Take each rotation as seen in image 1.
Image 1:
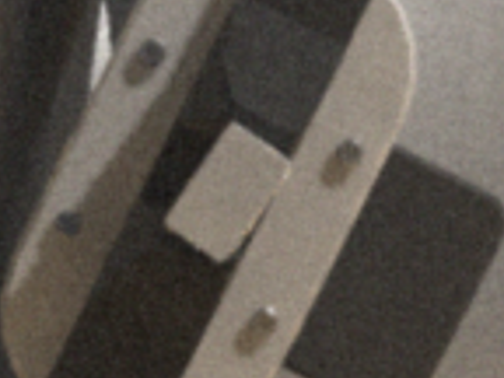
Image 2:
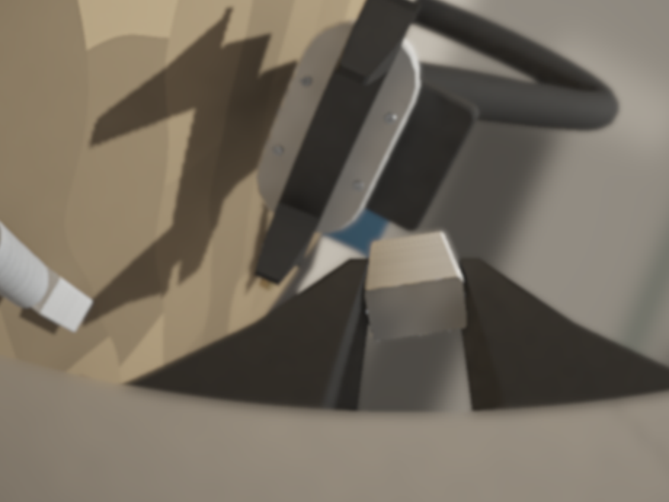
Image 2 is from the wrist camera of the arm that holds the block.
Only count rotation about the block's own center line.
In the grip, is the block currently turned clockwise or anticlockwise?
clockwise
